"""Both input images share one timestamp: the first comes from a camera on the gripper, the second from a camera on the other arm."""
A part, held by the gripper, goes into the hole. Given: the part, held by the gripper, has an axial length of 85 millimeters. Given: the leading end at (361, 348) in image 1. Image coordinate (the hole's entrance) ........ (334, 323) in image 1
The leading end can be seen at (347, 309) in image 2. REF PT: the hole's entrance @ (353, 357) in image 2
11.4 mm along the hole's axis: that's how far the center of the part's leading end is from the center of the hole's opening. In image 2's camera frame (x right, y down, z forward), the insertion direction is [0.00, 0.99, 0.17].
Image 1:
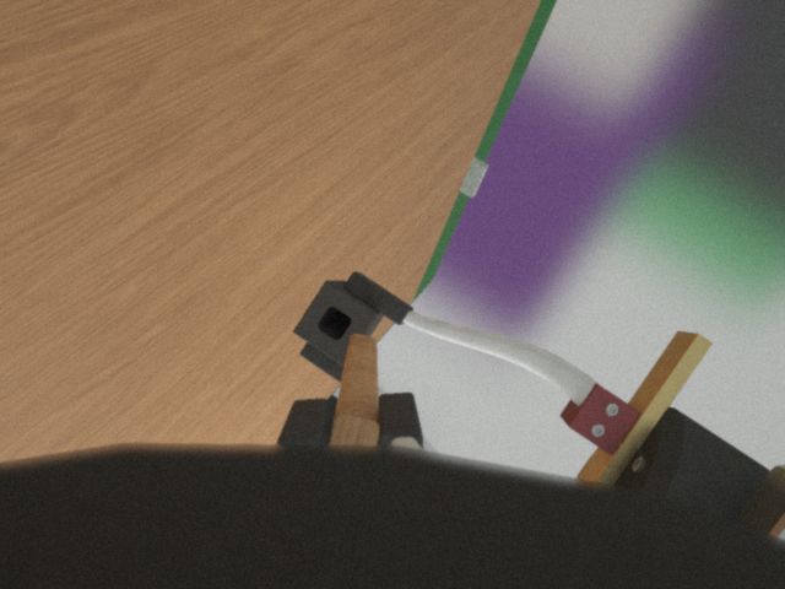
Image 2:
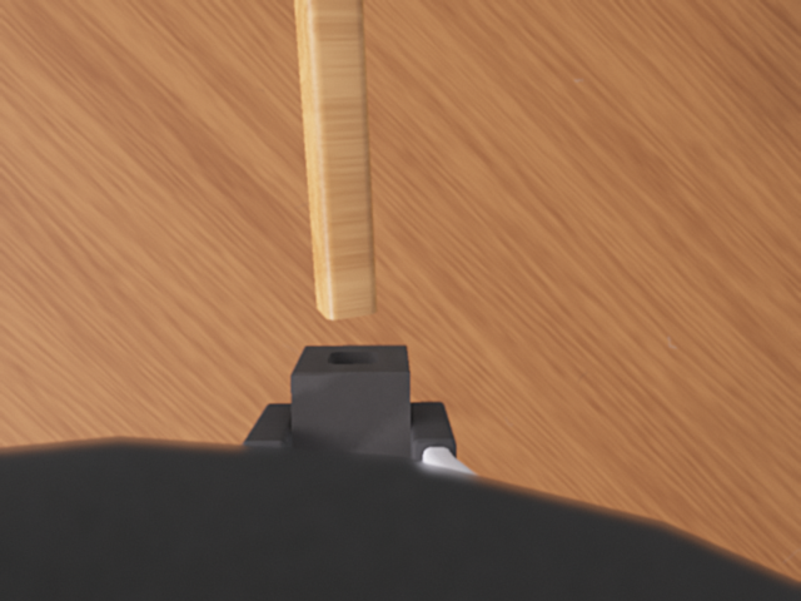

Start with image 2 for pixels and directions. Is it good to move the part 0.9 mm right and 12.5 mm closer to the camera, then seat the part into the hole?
Not yet. That move goes the wrong way. Swing the part's rear end 2° right and 8° farther from the camera, pivoting on its leading end. Turn it 20° clockwise, as seen from its rear end. Move the part 0.9 mm right and 12.5 mm farther from the camera. Then slide it straight in.
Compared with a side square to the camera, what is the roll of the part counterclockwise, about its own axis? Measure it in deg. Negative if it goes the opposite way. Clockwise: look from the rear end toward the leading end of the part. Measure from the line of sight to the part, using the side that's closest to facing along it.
16
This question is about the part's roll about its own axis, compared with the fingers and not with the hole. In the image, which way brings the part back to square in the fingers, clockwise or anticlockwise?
anticlockwise
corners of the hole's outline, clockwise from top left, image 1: (330, 304), (353, 319), (338, 342), (315, 327)
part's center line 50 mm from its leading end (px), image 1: (358, 390)
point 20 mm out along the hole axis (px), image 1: (324, 327)
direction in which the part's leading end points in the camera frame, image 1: [-0.03, -0.12, 0.99]
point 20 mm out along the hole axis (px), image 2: (351, 249)
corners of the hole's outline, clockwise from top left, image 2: (330, 351), (378, 351), (377, 363), (326, 364)
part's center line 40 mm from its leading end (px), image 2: (331, 48)
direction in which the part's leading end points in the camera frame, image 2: [0.03, 0.95, 0.31]
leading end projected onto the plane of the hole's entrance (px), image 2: (348, 376)
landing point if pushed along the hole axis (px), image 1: (365, 345)
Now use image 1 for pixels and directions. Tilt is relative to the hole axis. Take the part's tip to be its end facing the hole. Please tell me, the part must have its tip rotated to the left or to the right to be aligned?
To the right.
